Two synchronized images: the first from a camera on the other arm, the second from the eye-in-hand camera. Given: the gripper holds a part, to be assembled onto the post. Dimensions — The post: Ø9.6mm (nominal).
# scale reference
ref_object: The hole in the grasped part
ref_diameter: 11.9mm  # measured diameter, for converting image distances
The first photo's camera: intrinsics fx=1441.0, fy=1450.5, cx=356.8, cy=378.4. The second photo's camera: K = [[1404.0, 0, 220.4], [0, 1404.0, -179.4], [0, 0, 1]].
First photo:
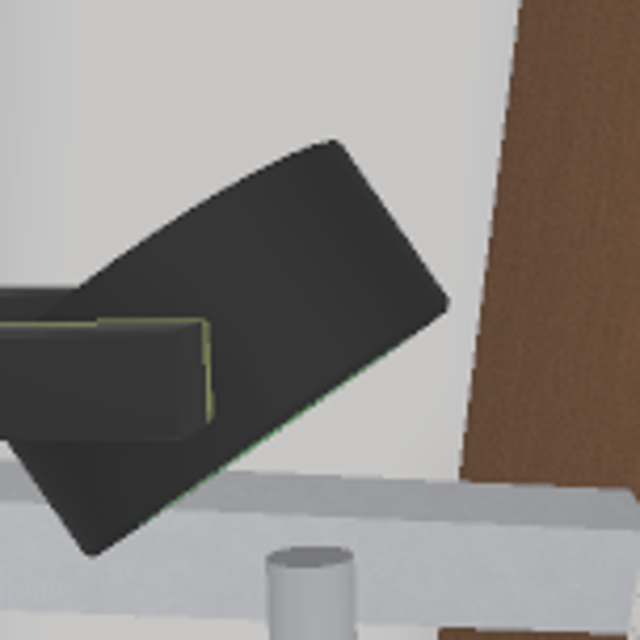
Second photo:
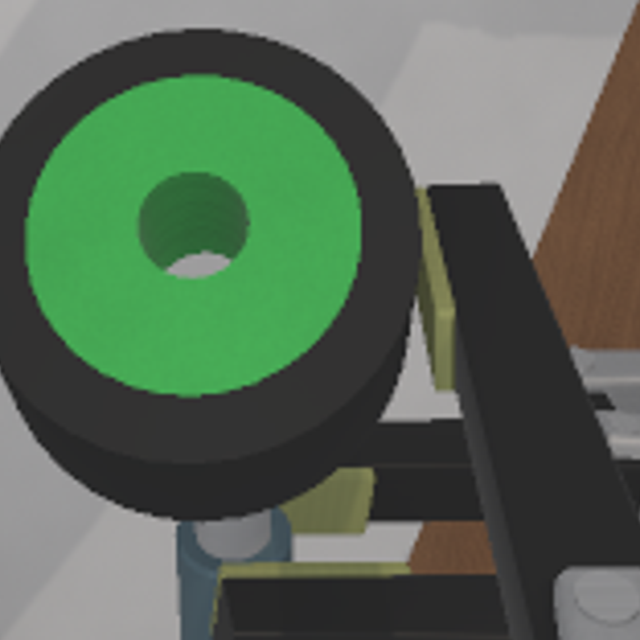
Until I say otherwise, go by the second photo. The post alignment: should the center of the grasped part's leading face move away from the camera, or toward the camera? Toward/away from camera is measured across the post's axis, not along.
away
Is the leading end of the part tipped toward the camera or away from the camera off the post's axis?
away
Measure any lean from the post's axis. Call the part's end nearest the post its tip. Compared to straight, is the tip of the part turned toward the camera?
No
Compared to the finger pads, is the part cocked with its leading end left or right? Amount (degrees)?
0°
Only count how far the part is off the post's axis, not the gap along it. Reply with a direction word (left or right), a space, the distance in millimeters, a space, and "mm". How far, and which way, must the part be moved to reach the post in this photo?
right 2.4 mm
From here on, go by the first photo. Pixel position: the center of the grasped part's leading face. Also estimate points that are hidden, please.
(273,433)
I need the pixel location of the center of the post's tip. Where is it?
(310,556)
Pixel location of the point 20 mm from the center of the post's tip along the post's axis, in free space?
(303,372)
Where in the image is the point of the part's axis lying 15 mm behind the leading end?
(195,319)
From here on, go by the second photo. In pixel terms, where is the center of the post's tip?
(227,373)
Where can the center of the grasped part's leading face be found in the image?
(203,301)
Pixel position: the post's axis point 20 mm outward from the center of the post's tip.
(221,229)
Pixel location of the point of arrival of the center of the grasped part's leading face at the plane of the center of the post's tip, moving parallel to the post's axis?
(208,396)
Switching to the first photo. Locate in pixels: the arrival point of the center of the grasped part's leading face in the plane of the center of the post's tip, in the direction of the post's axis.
(277,550)
